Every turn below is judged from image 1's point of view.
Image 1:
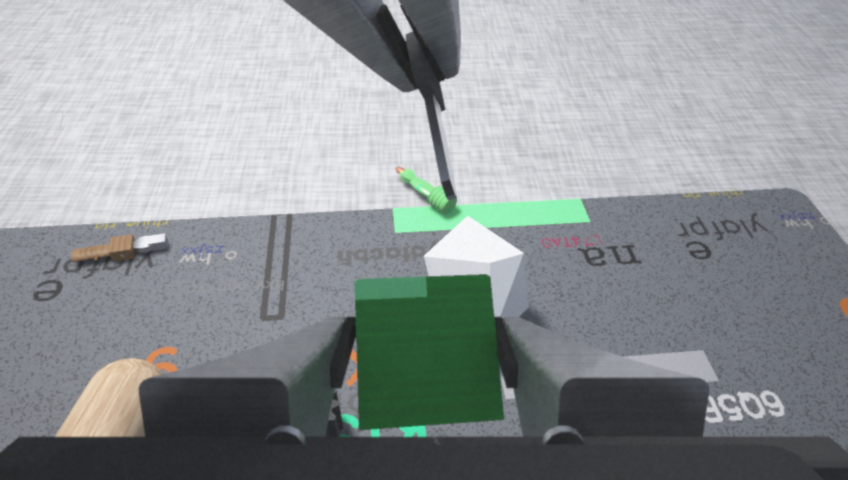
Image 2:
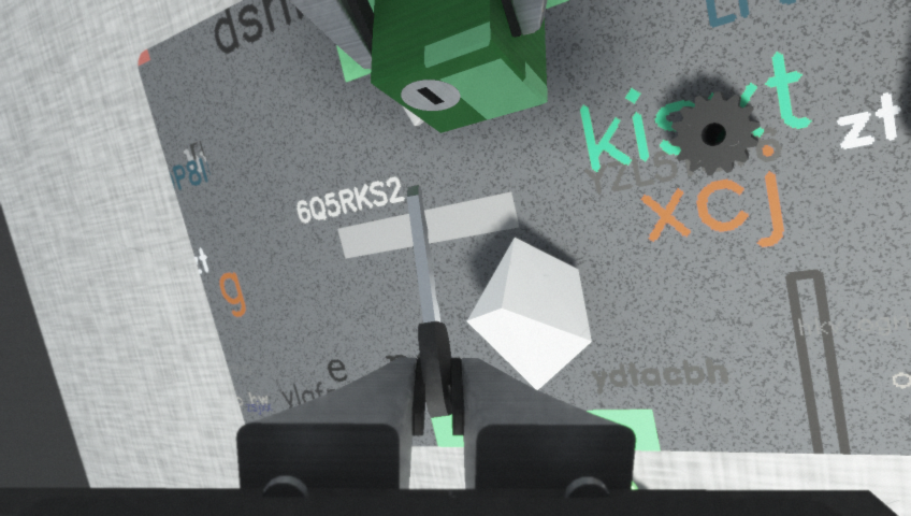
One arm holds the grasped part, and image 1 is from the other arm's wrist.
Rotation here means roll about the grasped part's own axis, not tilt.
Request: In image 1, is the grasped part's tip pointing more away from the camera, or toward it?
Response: toward

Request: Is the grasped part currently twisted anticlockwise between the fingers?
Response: no
